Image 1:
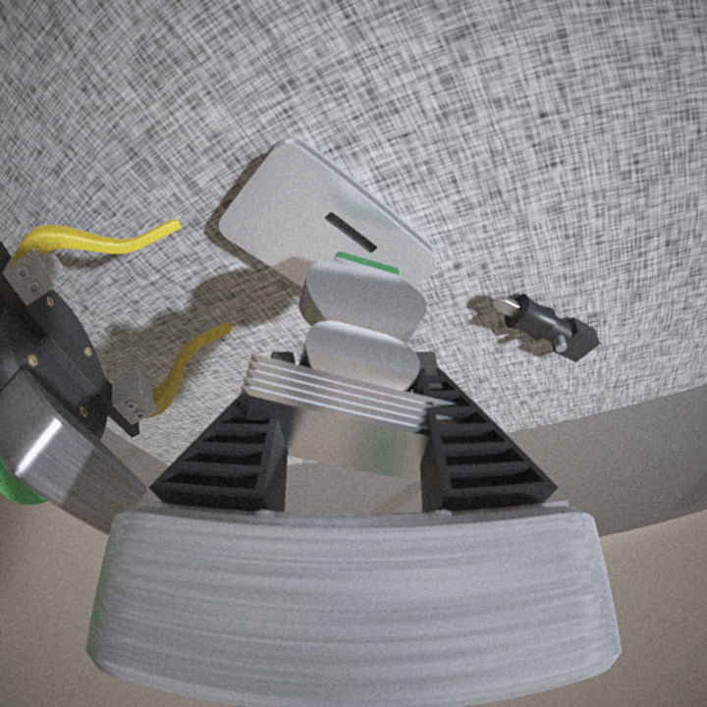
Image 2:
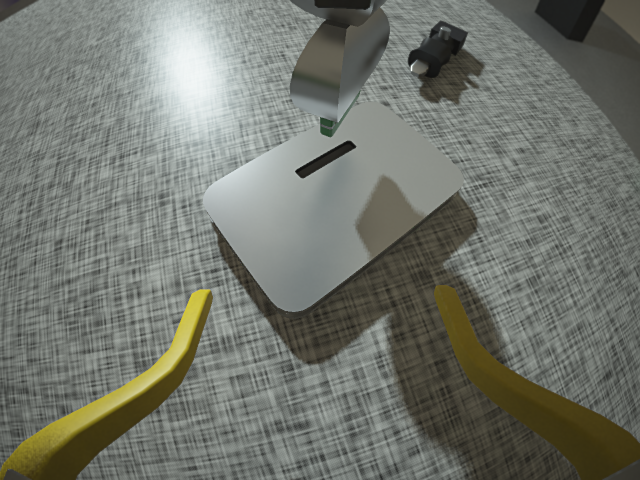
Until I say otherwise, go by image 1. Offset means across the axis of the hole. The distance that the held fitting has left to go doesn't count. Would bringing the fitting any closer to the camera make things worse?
No

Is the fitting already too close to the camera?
No

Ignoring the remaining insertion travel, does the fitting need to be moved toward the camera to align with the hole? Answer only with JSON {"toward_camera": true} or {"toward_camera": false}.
{"toward_camera": true}

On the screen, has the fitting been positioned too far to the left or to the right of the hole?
It has been positioned too far to the right.

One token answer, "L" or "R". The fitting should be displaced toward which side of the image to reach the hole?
L

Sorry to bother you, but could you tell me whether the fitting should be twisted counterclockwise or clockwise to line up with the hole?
Clockwise

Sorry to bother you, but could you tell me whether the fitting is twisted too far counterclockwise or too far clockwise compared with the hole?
Counterclockwise

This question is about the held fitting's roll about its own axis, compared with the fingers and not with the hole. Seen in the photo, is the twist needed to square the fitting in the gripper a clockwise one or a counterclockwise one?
It's a counterclockwise twist.
